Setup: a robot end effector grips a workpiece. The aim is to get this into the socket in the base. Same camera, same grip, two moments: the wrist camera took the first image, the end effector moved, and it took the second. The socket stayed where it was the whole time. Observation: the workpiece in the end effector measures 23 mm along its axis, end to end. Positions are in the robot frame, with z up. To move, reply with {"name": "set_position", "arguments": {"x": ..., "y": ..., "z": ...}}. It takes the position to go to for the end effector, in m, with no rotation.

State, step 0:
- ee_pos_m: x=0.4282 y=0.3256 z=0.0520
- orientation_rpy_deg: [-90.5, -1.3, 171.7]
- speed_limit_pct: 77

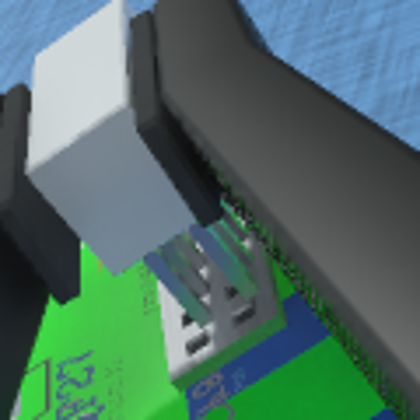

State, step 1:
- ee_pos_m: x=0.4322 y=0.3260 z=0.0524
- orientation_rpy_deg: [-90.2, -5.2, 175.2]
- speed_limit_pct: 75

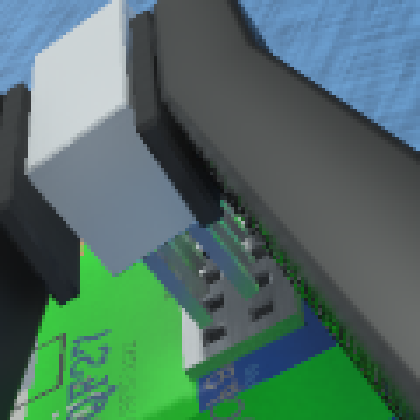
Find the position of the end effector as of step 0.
x=0.4282 y=0.3256 z=0.0520
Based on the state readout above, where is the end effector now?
x=0.4322 y=0.3260 z=0.0524
